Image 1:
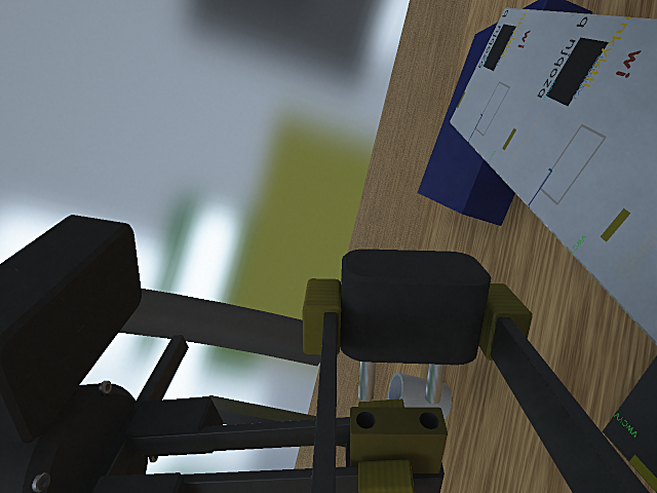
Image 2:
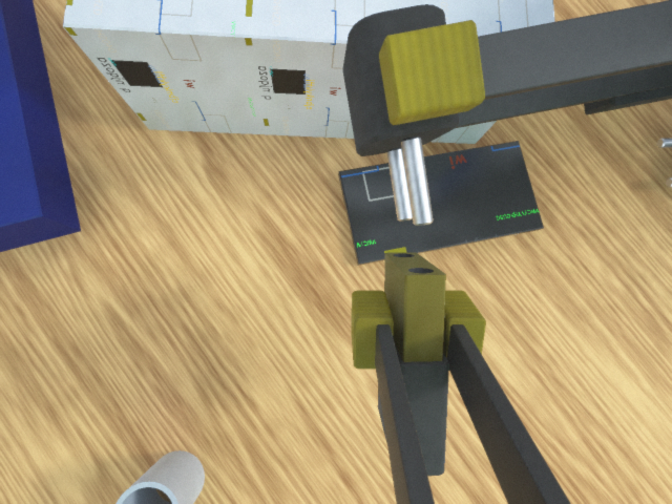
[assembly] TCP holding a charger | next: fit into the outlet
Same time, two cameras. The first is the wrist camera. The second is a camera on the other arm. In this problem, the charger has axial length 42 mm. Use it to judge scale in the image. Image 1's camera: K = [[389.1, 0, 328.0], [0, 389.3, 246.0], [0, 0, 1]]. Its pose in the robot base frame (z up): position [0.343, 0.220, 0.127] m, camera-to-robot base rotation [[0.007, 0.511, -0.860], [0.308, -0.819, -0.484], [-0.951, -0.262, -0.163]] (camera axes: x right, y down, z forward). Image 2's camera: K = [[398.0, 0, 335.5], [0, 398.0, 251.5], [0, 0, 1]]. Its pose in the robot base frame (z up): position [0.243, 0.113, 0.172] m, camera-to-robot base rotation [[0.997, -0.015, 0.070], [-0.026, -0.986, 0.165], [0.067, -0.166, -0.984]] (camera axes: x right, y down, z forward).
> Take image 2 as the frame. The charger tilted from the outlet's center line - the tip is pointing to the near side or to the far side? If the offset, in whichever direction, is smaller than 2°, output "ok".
ok
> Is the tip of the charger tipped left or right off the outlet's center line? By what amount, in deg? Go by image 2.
right, 10°
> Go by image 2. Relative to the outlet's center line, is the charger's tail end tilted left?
yes
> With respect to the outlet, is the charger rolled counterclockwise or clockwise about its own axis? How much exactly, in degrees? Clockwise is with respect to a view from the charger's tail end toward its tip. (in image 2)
0°
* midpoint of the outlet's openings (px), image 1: [397, 420]
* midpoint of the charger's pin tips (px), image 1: [399, 398]
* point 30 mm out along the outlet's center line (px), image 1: [404, 347]
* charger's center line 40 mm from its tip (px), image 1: [412, 271]
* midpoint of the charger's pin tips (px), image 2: [413, 221]
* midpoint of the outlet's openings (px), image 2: [411, 262]
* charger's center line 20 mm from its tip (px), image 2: [401, 139]
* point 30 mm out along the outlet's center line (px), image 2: [414, 138]
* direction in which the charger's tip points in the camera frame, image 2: [0.18, 0.97, 0.14]
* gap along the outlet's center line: 10.2 mm
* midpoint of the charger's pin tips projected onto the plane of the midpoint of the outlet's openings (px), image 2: [412, 262]
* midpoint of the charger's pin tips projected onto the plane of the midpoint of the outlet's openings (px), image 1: [396, 421]
